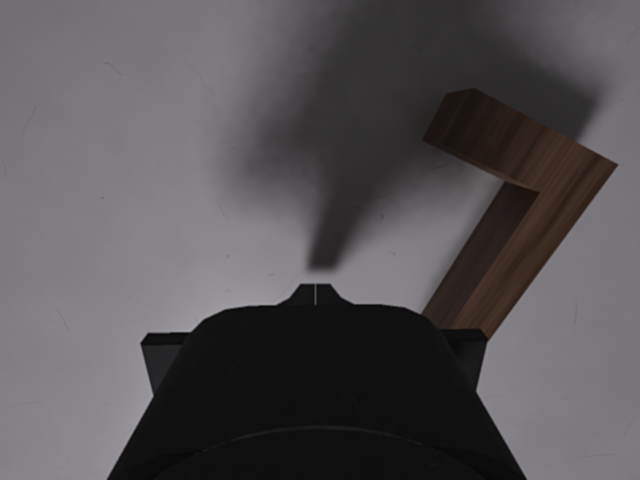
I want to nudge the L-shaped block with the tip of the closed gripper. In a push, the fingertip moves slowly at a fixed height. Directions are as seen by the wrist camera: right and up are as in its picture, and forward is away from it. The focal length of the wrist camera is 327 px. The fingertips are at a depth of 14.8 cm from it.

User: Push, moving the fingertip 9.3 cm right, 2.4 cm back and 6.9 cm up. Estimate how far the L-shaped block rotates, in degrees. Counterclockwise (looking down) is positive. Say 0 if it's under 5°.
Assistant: -31

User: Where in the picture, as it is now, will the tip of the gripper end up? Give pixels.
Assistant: (557, 116)

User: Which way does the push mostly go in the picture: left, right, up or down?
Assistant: right

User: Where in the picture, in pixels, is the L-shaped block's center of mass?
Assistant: (496, 227)

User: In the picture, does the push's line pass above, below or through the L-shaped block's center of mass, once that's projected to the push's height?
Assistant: Above it

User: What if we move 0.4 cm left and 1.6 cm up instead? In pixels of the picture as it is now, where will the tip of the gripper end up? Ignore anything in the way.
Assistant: (305, 254)

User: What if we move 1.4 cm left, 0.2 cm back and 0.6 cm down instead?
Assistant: (283, 302)

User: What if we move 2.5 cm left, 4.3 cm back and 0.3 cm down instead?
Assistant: (235, 319)

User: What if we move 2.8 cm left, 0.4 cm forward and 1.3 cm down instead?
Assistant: (255, 314)
